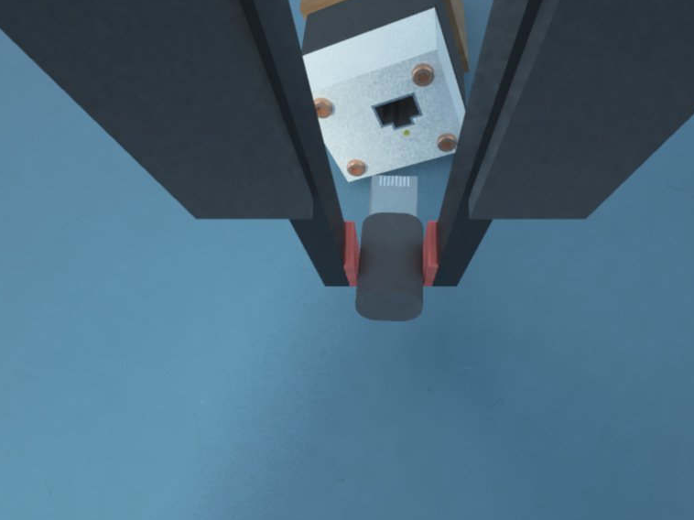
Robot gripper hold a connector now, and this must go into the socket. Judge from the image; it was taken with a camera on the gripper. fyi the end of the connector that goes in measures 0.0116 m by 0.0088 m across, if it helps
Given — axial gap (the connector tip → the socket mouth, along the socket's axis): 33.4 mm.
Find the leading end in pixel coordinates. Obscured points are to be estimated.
x=394, y=185

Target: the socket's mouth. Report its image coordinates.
x=397, y=110

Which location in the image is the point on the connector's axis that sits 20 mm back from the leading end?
x=391, y=243

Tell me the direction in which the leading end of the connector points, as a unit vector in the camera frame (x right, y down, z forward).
[0.04, -0.84, 0.54]

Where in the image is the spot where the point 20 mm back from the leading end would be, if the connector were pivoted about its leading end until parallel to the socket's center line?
x=393, y=246

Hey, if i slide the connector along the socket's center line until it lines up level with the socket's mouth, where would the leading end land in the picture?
x=395, y=100

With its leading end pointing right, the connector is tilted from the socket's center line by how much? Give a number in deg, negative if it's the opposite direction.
1

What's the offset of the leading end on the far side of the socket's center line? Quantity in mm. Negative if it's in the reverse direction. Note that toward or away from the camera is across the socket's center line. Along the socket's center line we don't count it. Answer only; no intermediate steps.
-4

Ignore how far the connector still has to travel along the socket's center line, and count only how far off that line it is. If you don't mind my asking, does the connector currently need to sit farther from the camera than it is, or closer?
farther

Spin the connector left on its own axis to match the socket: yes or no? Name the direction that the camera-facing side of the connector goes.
yes

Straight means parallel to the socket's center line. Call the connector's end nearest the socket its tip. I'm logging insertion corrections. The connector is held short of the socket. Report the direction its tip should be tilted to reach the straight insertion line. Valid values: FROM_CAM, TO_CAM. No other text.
TO_CAM

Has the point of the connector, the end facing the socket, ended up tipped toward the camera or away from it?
Away from it
